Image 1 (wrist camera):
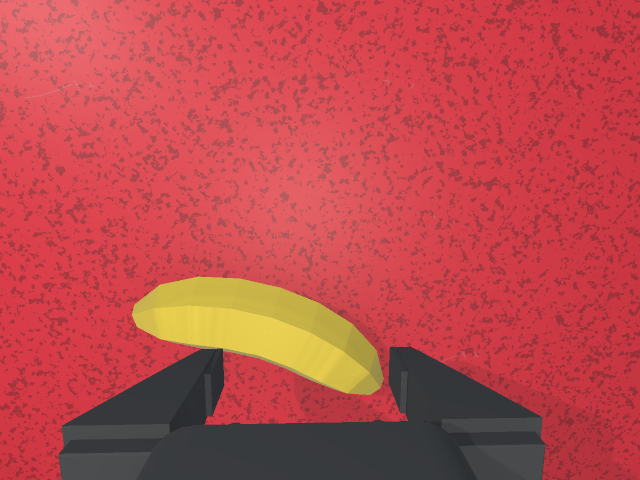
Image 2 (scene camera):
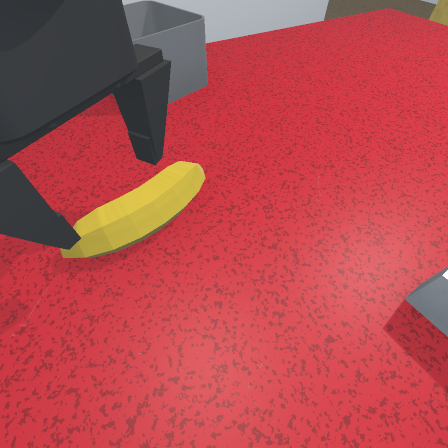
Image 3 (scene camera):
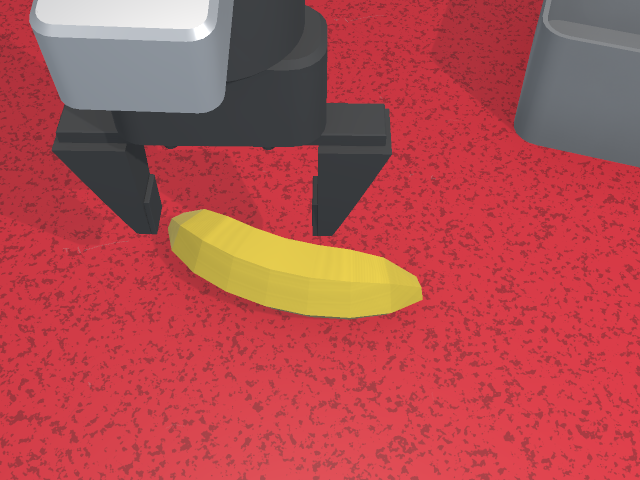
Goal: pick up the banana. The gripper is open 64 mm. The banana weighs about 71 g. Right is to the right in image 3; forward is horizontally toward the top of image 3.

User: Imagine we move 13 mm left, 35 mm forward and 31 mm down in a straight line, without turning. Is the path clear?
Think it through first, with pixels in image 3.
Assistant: Path of the gripper's tip: (236, 221) to (219, 205)
Height above the table: 44 mm to 13 mm
Nothing is in the way.
Answer: Yes.
